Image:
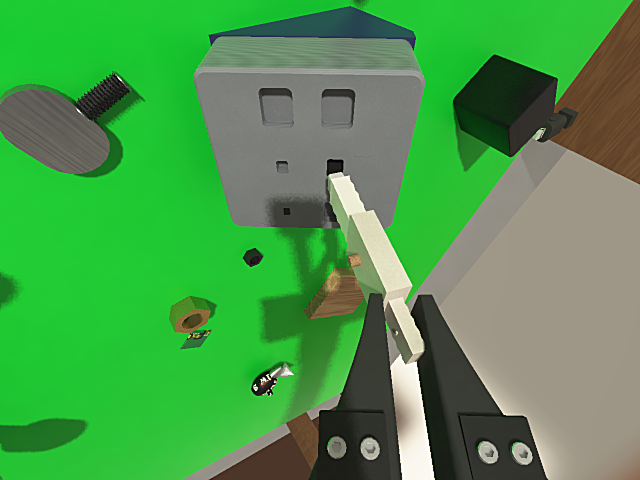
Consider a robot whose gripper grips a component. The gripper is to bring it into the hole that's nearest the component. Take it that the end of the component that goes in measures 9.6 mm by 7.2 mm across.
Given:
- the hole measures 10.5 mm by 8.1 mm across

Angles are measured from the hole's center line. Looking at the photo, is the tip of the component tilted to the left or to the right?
To the left.

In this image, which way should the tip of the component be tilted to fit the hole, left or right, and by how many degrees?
Right, 18 degrees

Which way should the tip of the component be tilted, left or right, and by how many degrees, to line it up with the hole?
Right, 18 degrees

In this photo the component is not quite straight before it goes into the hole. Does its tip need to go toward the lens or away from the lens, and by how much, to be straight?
Away from the lens, 6°
